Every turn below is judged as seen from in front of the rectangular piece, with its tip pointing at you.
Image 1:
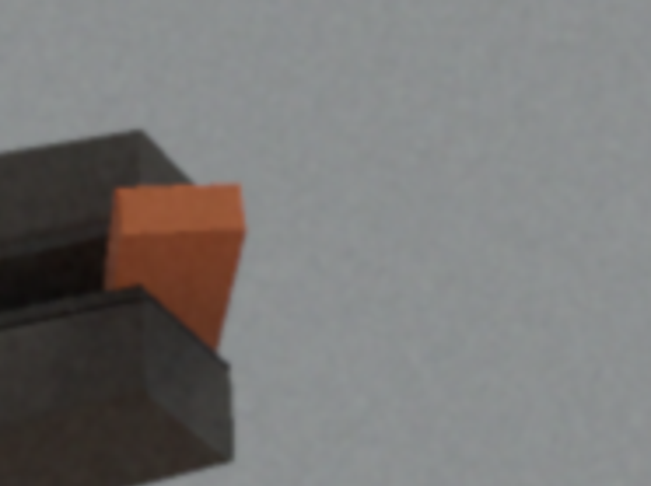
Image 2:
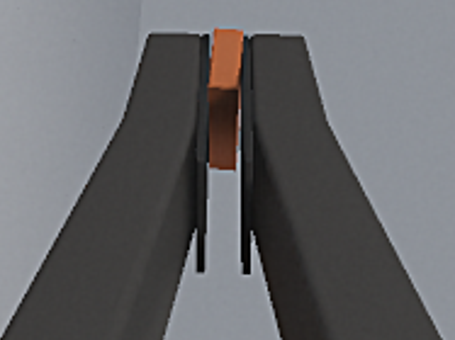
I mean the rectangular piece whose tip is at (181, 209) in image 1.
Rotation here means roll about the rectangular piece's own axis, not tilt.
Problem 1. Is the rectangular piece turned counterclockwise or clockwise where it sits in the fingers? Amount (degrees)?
counterclockwise, 4°
